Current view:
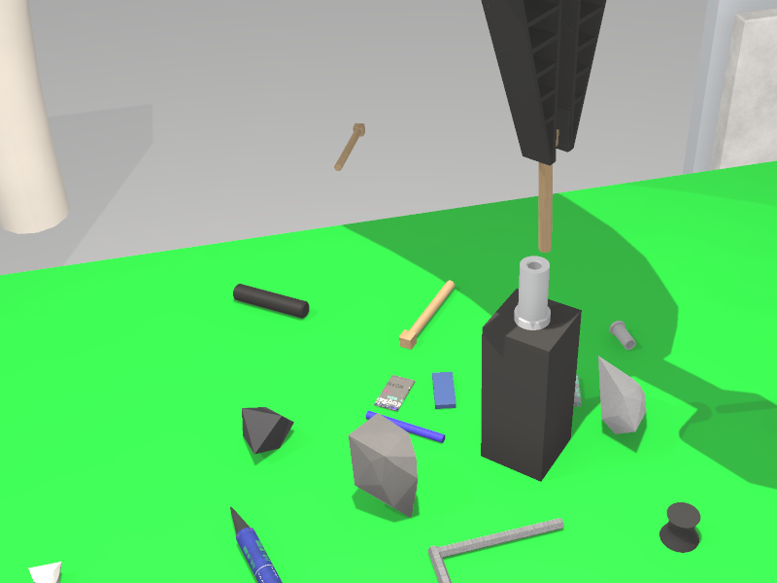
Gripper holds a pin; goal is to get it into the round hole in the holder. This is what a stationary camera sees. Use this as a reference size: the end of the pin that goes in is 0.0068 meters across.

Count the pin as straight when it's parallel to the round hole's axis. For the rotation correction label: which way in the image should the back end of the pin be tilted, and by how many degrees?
Right, 2°
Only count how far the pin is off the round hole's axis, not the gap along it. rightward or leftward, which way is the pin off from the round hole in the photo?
rightward
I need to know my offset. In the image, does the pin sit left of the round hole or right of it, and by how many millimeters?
Right of it, 4.9 mm
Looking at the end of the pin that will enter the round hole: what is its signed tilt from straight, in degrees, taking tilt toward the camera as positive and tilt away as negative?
-7°
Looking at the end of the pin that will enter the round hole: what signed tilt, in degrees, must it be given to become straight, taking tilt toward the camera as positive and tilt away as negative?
7°
